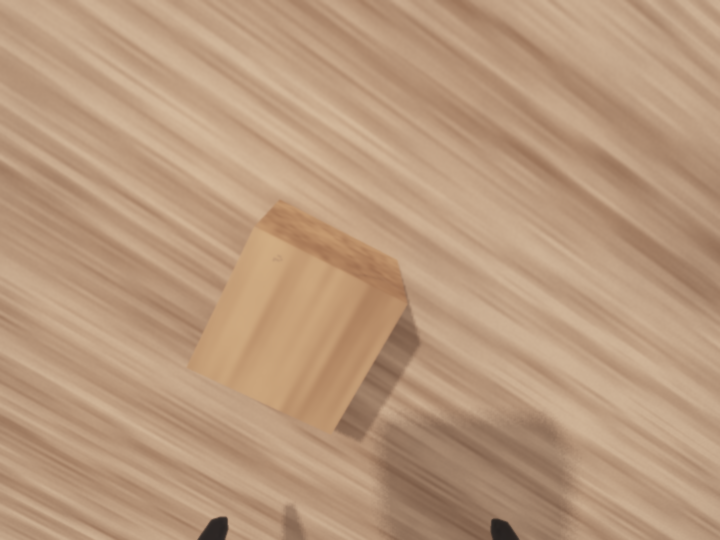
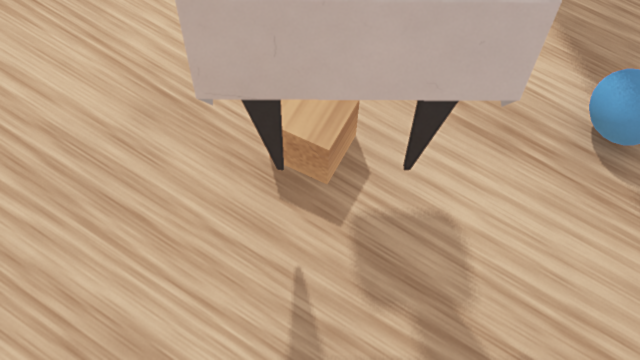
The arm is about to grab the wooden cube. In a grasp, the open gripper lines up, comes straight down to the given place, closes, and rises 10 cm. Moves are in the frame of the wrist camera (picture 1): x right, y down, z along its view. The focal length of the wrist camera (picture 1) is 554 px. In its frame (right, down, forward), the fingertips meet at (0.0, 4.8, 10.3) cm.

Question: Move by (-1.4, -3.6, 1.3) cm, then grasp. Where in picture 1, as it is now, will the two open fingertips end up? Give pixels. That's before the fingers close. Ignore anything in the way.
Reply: (175, 326) and (408, 328)

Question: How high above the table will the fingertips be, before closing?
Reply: 1.7 cm

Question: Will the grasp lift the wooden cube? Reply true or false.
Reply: true

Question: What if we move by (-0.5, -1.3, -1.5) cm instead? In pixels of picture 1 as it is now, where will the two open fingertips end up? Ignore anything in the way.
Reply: (174, 483) and (480, 486)
